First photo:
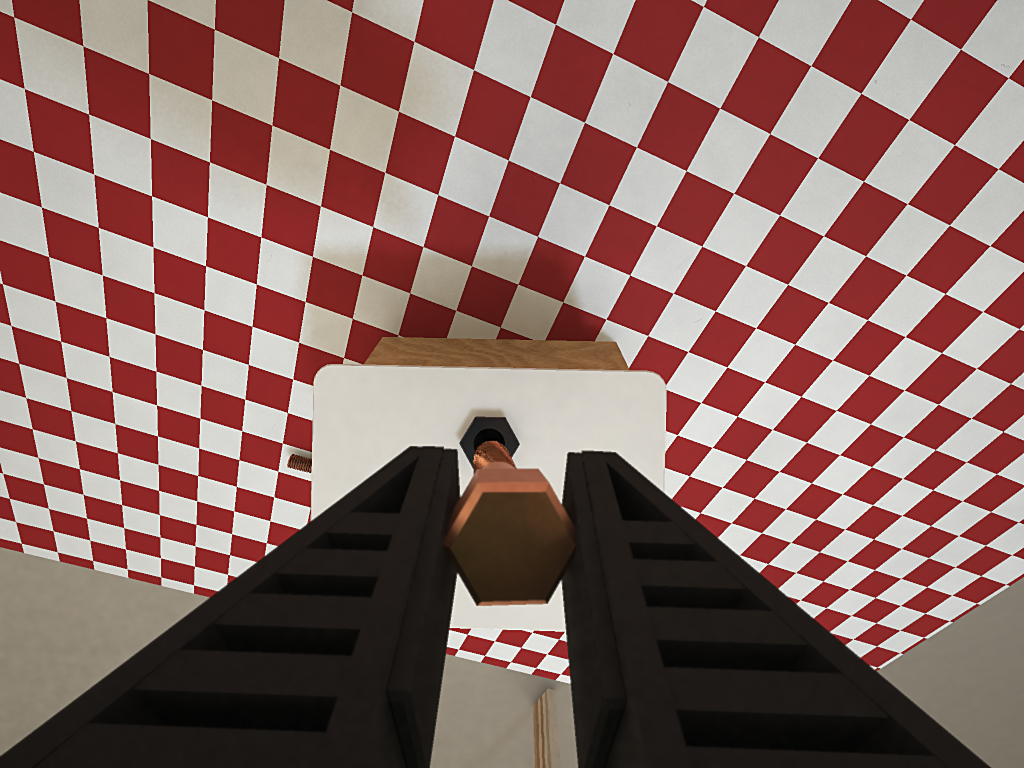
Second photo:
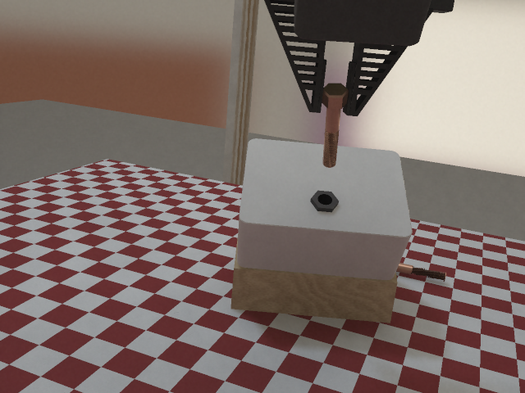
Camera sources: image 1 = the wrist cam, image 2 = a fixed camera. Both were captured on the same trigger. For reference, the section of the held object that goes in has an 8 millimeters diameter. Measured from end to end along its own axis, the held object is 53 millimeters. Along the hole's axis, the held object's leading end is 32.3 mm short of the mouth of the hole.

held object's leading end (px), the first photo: [491, 458]
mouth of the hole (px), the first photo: [489, 444]
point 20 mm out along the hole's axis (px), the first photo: [484, 454]
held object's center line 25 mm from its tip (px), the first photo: [497, 483]
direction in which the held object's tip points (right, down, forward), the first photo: [-0.08, -0.01, 1.00]
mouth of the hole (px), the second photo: [324, 199]
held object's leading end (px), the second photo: [329, 163]
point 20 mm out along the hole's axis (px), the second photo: [329, 177]
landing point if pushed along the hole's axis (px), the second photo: [321, 200]
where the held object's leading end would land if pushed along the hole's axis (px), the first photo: [497, 440]
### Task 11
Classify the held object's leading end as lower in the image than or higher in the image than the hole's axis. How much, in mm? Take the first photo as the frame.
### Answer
1.2 mm higher
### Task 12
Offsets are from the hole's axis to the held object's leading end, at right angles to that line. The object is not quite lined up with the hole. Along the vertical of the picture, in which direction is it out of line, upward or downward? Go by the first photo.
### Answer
Upward
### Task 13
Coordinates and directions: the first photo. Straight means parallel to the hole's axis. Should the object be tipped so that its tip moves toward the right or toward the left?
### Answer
Its tip should move toward the right.
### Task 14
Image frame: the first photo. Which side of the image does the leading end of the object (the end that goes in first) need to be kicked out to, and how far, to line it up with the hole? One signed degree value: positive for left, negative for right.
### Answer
-5°
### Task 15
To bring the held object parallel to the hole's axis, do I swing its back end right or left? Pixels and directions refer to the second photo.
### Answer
right
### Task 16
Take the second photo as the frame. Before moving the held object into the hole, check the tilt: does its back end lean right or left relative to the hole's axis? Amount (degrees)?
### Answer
5° left
